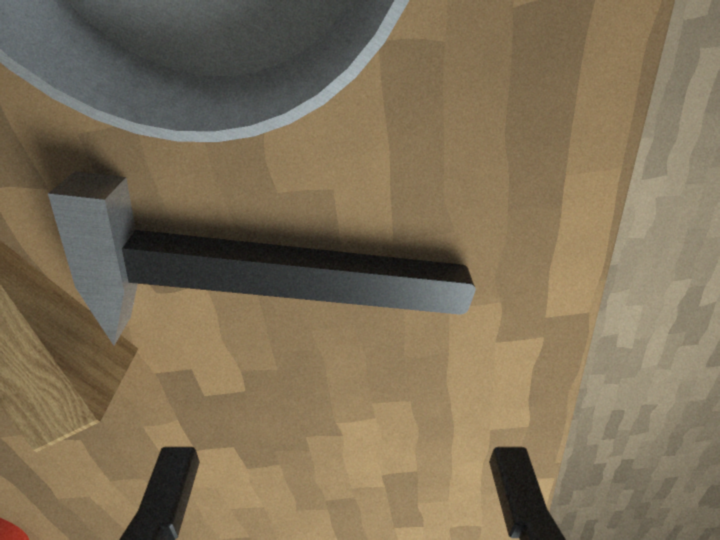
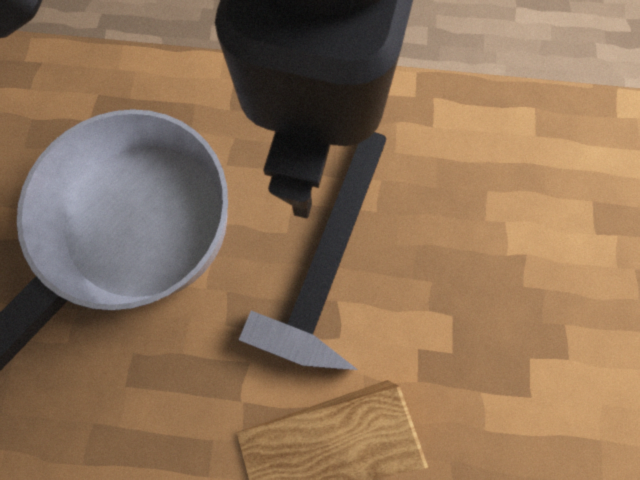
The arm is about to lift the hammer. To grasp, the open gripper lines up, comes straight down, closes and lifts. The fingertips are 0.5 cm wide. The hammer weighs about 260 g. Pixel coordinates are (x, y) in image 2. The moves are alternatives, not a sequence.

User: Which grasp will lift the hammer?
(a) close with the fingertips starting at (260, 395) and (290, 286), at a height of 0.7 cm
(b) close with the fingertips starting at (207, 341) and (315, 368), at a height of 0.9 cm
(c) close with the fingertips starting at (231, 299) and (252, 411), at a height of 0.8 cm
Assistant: (a)

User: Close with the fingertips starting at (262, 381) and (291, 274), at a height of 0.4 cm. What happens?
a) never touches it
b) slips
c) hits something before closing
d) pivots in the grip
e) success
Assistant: e

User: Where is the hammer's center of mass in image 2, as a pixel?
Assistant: (296, 329)

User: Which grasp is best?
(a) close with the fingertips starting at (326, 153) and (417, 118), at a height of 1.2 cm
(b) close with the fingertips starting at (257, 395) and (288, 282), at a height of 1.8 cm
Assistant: (b)
